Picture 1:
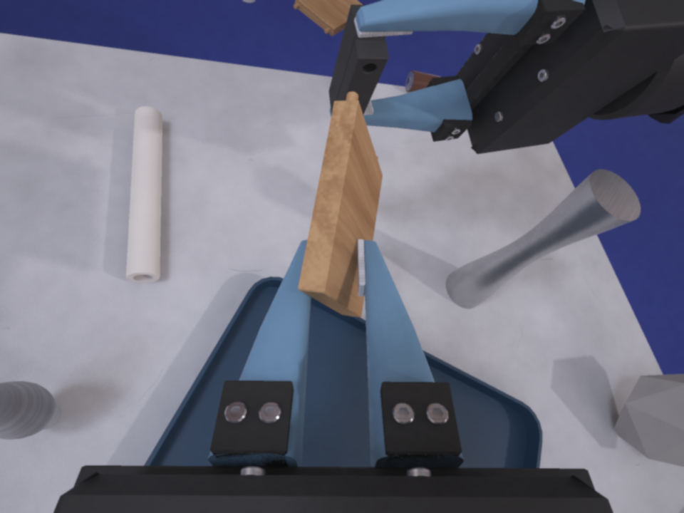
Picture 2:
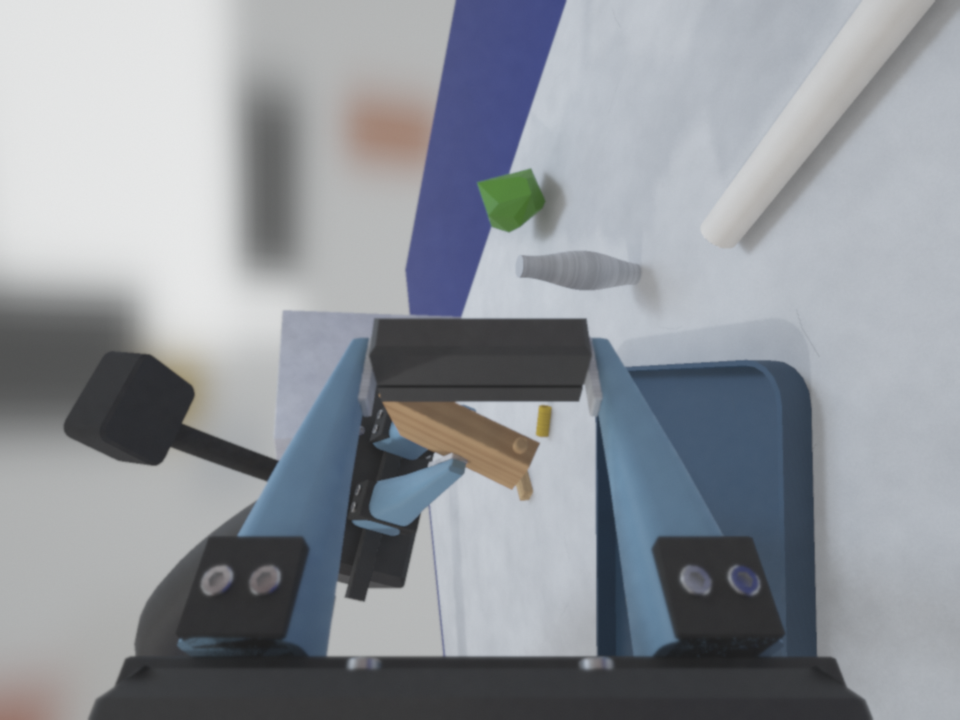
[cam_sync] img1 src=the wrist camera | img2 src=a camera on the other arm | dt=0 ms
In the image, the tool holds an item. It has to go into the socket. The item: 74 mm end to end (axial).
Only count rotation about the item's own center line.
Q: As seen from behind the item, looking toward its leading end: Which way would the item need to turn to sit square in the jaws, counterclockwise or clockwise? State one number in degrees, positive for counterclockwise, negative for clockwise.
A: -15

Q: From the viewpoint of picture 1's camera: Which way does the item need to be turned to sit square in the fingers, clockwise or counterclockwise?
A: clockwise

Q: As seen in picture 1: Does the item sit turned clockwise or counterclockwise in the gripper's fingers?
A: counterclockwise

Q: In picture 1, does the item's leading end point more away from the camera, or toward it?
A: away
